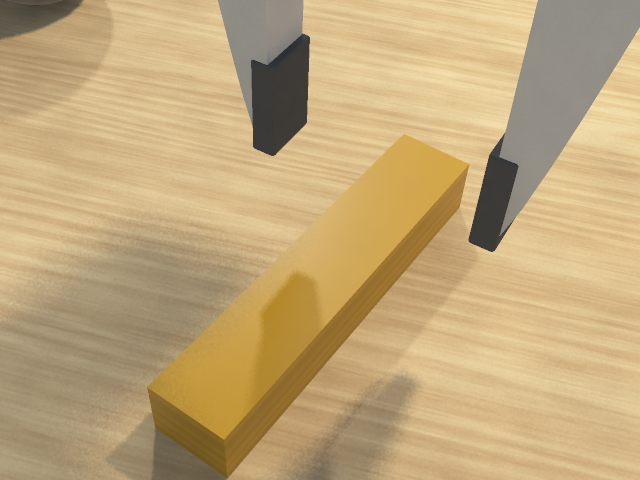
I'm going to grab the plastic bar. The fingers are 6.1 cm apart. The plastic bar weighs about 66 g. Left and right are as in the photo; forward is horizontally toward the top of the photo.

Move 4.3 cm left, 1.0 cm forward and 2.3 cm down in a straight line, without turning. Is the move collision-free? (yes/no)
yes
